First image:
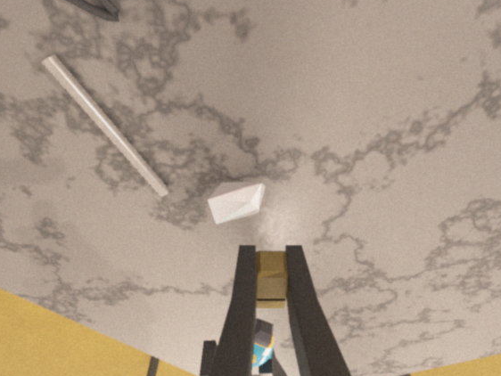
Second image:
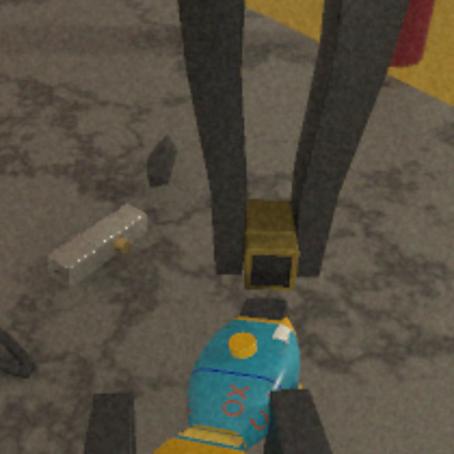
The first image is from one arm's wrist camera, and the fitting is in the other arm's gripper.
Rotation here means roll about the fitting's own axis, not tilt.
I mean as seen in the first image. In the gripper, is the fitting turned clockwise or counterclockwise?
clockwise
